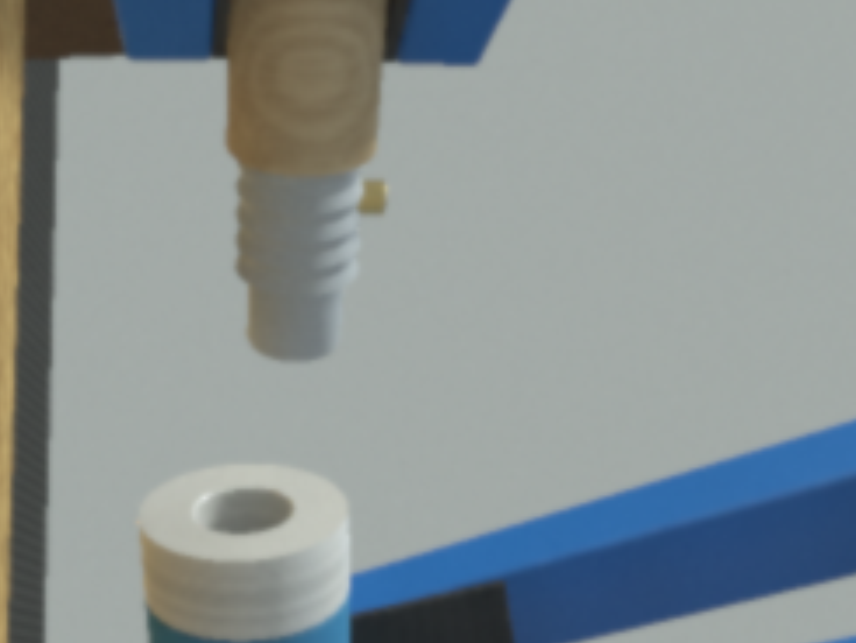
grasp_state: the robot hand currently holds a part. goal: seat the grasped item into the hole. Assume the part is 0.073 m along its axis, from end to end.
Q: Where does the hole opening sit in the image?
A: (242, 509)
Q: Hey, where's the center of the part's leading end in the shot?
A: (293, 339)
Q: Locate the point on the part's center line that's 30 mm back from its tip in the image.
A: (305, 37)
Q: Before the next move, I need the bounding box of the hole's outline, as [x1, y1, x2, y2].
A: [193, 487, 292, 533]
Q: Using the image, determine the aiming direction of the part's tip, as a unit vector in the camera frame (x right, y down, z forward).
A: [-0.01, 0.80, 0.60]
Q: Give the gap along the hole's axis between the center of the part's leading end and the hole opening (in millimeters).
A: 16.7 mm
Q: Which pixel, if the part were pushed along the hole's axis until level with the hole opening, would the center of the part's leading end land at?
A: (298, 491)
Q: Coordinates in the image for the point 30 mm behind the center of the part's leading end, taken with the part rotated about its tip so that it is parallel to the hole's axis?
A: (284, 23)
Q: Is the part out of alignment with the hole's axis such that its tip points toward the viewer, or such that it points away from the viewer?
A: away
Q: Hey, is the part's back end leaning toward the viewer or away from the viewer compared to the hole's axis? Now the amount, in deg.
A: toward, 9°
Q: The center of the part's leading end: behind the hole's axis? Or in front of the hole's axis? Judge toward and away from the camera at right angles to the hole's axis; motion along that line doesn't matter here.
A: behind
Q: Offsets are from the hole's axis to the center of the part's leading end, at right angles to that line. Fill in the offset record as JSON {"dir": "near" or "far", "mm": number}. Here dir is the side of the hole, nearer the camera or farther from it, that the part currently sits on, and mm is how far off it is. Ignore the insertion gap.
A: {"dir": "far", "mm": 3.6}
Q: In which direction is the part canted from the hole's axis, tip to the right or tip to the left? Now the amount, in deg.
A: left, 3°
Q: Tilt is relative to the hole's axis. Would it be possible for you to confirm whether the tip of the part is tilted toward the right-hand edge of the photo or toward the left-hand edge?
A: It is tilted toward the left-hand edge.
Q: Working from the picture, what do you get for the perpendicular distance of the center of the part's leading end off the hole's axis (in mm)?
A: 6.7 mm
